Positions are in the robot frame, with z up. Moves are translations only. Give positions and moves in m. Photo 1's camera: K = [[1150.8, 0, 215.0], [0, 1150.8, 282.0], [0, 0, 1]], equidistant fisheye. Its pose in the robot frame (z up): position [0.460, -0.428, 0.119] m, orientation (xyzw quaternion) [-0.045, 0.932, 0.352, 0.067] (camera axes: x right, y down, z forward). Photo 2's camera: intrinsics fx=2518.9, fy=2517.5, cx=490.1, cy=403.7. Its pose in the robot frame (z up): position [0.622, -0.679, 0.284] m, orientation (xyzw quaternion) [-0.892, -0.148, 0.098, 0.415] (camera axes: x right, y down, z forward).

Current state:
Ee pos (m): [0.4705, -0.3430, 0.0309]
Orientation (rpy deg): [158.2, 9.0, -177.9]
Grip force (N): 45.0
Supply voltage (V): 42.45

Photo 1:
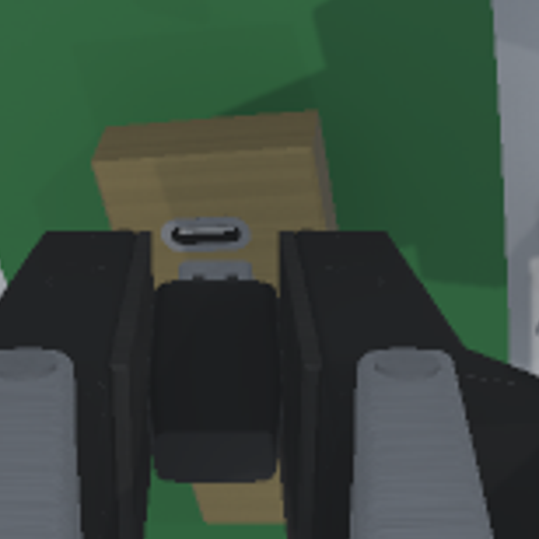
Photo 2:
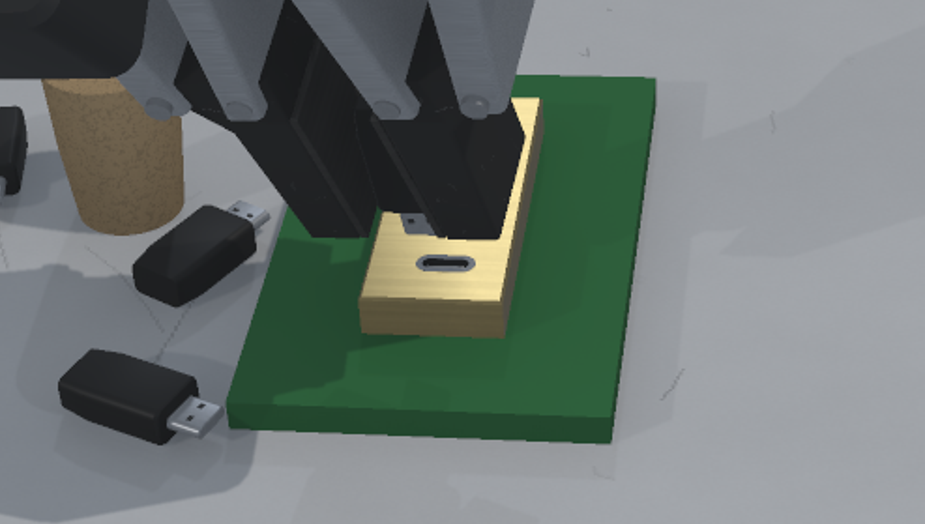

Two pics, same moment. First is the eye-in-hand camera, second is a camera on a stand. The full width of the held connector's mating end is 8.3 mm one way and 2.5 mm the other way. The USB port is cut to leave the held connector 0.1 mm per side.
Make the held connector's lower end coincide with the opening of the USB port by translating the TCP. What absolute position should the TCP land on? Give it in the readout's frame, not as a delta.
[0.4728, -0.3412, 0.0231]
